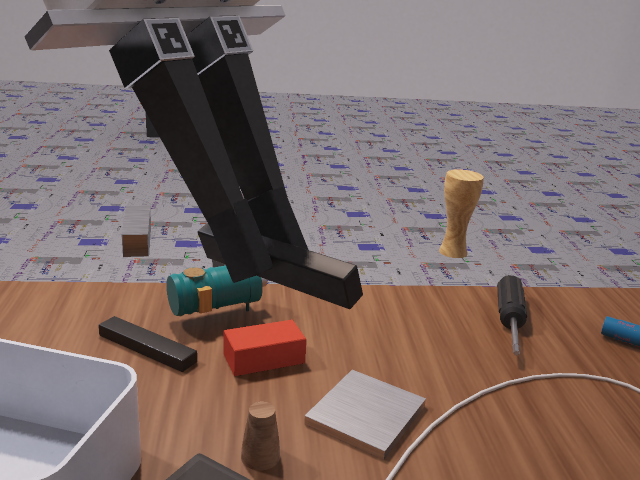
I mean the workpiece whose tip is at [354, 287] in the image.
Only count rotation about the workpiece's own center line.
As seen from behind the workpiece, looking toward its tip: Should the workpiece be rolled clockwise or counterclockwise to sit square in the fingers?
counterclockwise
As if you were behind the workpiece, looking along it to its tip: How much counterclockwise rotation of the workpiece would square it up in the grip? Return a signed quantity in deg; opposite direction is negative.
20
